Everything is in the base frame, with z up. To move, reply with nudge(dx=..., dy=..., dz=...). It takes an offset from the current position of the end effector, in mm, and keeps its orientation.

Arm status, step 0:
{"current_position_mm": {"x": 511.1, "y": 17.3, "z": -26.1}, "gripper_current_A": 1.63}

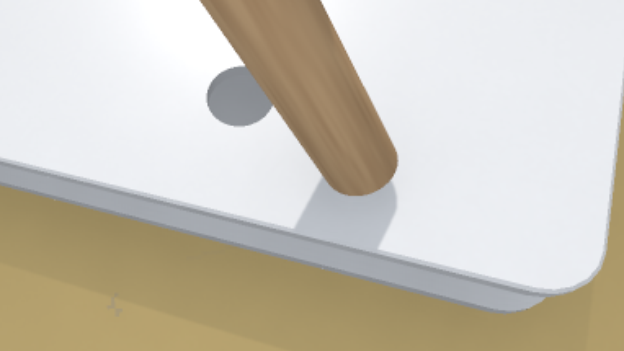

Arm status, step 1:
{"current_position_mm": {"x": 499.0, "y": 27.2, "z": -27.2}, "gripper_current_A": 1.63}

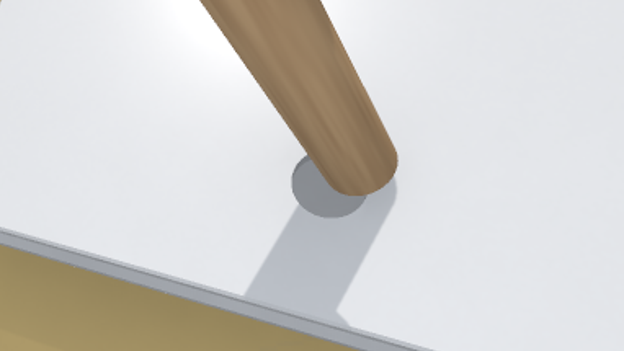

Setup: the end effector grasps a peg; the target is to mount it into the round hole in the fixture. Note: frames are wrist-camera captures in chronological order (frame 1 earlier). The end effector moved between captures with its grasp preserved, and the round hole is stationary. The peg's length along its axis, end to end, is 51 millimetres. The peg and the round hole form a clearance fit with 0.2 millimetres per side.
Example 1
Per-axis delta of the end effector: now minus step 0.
{"x": -12.1, "y": 9.9, "z": -1.1}
